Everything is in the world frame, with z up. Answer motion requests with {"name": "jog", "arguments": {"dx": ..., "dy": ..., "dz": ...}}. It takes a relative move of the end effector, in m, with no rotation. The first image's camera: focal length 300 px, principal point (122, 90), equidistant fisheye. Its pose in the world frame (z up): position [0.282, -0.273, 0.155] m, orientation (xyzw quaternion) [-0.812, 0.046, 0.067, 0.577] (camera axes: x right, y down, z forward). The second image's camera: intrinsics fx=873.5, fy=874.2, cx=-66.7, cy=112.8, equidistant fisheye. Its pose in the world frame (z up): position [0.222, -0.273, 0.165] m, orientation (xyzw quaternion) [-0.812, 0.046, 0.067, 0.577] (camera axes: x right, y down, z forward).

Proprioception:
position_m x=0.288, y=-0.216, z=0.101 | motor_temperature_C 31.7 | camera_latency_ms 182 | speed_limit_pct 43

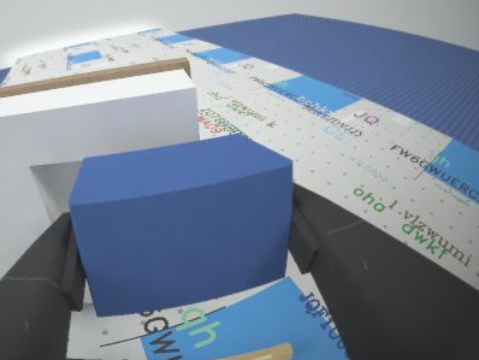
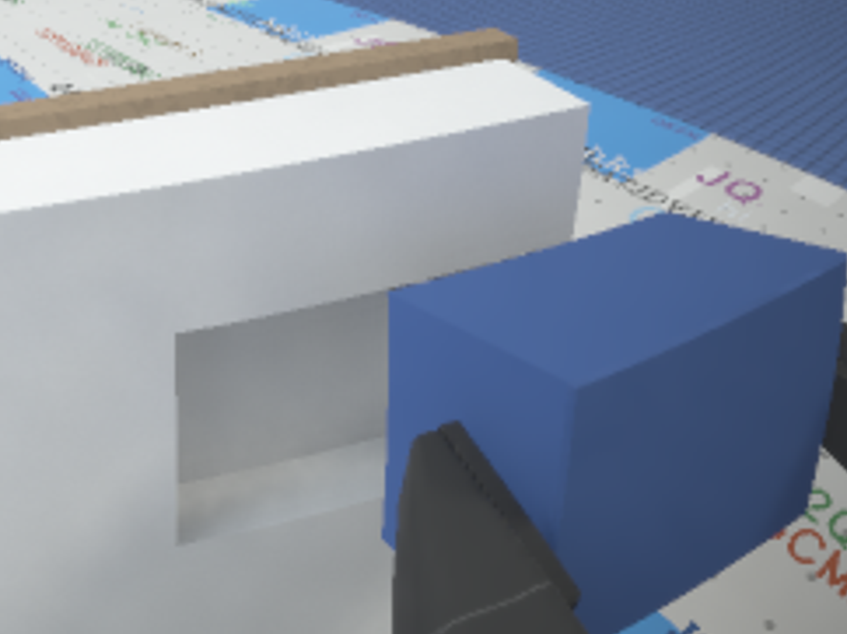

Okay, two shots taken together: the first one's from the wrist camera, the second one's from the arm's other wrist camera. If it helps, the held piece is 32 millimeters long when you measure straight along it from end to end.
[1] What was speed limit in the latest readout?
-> 43%
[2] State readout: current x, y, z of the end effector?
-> x=0.288, y=-0.216, z=0.101
